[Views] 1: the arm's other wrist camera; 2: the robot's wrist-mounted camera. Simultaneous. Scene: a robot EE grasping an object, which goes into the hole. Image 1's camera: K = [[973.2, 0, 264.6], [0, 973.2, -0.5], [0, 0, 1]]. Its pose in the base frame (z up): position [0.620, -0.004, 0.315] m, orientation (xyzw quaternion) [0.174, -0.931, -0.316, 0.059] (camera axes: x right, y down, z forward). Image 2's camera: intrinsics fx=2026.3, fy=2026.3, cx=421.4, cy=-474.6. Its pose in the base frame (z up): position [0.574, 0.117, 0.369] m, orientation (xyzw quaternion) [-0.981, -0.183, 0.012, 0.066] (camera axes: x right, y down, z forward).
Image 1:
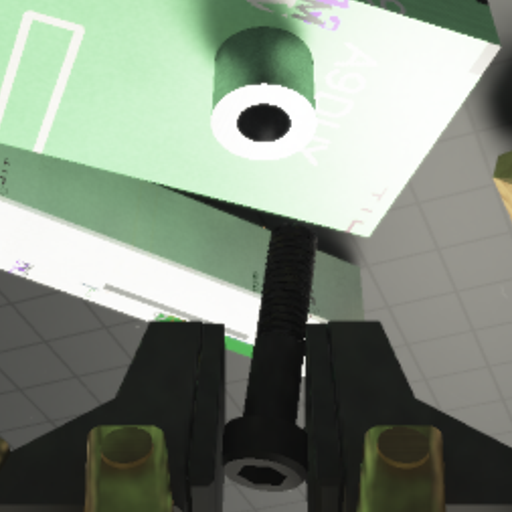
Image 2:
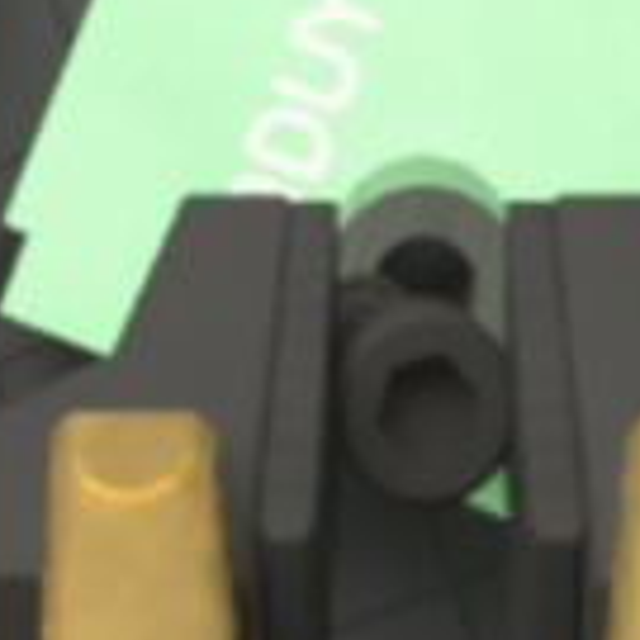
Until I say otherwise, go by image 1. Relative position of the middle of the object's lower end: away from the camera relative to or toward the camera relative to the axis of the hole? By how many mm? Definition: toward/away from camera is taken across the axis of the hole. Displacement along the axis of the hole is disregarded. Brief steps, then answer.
Image 1: tip at (294, 236), hole at (263, 123)
Image 2: tip at (364, 320), hole at (424, 290)
Let g be the gap along the axis, d the offset away from image 1's camera, and s the offset to the right in image 1
s ≈ 3.7 mm
In image 1 it looks 13.9 mm out along the axis: 0.7 g + 0.71 d - 0.01 s = 13.9
In image 2 it looks 1.8 mm out along the axis: 0.22 g - 0.97 d + 0.01 s = 1.8
Solving: g = 17.7 mm, d = 2.2 mm
Answer: 2.2 mm away

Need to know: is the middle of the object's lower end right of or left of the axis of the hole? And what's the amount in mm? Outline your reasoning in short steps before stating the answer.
Tip at (294, 236), hole at (263, 123)
Gap along the axis ≈ 17.6 mm
Pushed straight in, it lands at (291, 134)
Its miss has a component of 27.0 px right
Scale that way ≈ 7.25 px/mm
Offset = 27.0 / 7.25 = 3.7 mm
Answer: 3.7 mm right

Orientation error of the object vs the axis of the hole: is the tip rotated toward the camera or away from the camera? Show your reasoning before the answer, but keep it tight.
If it were straight, the object would be seen about 51° from end-on
It's seen about 57° from end-on
Its rear end leans 57 - 51 = 6° away from the camera, so its tip points toward the camera
Answer: toward

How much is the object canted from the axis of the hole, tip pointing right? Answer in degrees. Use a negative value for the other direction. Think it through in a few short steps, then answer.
Tip at (294, 236)
20 mm back along its center line: (273, 392)
If it were straight, that would be at (298, 384)
The difference has a component of 25.3 px left
At about 9.21 px/mm, that's 25.3 / 9.21 = 2.7 mm
Its rear end leans asin(2.7 / 20) = 8° that way, so its tip points right
Answer: 8
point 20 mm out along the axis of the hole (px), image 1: (263, 240)
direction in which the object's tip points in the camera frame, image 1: [0.14, -0.68, 0.72]
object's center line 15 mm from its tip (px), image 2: (393, 361)
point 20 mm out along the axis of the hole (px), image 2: (424, 368)
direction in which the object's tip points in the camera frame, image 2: [-0.14, 0.23, 0.96]
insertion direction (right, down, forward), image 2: [0.00, 0.13, 0.99]
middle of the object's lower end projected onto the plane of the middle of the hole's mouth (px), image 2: (371, 257)
